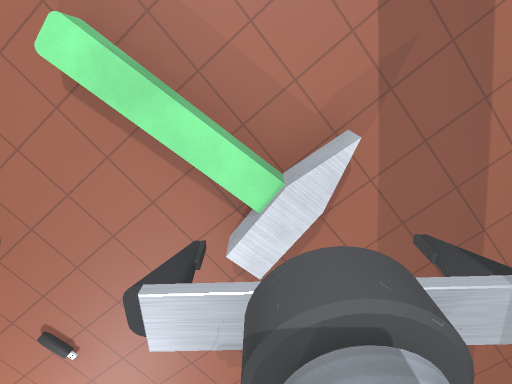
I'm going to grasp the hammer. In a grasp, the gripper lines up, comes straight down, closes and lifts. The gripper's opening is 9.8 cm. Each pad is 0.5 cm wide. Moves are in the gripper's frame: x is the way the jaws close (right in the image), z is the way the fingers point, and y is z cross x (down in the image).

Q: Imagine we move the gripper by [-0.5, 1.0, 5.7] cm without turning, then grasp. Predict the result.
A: The fingers miss it, and close on air.

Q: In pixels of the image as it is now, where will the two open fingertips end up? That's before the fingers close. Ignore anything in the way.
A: [213, 214] and [362, 210]

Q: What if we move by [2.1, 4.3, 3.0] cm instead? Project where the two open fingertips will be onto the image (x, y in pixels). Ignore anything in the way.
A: [254, 280] and [414, 276]

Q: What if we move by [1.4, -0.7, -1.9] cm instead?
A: [232, 250] and [471, 243]

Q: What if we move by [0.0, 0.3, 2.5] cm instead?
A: [213, 227] and [391, 222]

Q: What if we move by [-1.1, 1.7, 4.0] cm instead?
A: [201, 235] and [361, 230]

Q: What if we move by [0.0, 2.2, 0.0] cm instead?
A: [210, 282] and [407, 277]

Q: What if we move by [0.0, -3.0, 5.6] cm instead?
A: [216, 155] and [377, 149]

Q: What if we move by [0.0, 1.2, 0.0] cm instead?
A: [208, 266] and [409, 260]
